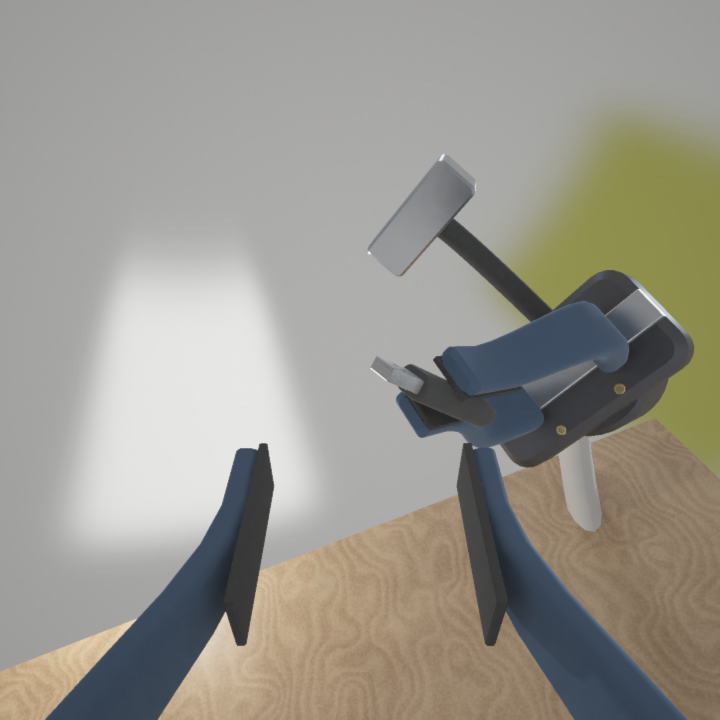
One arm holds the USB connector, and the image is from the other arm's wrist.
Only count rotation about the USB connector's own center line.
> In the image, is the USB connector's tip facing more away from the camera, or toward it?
Toward

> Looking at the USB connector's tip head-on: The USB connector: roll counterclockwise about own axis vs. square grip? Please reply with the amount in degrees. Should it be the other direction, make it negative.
29

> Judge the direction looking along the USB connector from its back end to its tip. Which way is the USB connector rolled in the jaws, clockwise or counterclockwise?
Clockwise

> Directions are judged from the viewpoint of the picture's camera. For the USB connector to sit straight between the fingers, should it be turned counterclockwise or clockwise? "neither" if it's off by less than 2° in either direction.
Clockwise
